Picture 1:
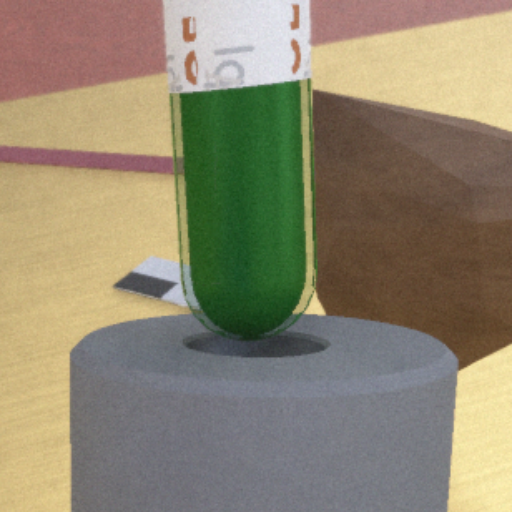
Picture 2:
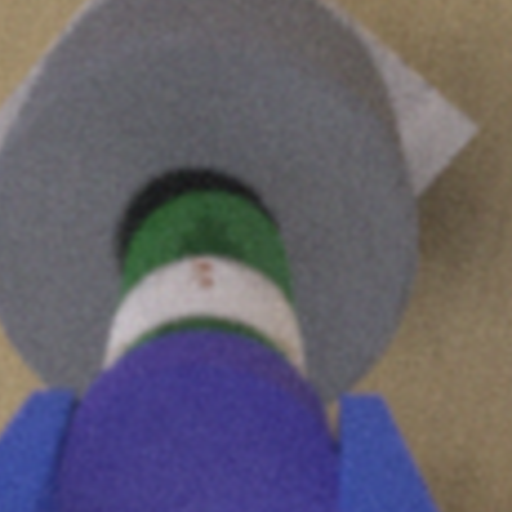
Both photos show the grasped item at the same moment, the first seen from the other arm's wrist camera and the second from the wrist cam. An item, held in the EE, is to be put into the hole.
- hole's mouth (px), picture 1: (255,342)
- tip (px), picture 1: (251,338)
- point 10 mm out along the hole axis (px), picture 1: (256,285)
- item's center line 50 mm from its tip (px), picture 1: (237,45)
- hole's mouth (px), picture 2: (197,246)
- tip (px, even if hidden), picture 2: (208,253)
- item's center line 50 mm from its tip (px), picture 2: (204,367)
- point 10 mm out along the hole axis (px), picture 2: (193,270)
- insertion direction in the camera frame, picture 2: [0.00, -0.28, 0.96]
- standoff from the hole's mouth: 0.3 mm
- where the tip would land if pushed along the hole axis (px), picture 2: (208,252)
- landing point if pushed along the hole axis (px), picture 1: (251,340)

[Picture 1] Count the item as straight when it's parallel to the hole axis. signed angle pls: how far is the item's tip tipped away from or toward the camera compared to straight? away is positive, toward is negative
+2°

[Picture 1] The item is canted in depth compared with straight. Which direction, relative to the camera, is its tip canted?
Away from the camera

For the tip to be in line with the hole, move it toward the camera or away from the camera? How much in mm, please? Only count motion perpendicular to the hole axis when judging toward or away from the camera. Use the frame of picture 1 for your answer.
toward, 1.8 mm

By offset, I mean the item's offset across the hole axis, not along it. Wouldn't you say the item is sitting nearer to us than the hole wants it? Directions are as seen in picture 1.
No

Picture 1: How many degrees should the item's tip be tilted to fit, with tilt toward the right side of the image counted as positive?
-4°
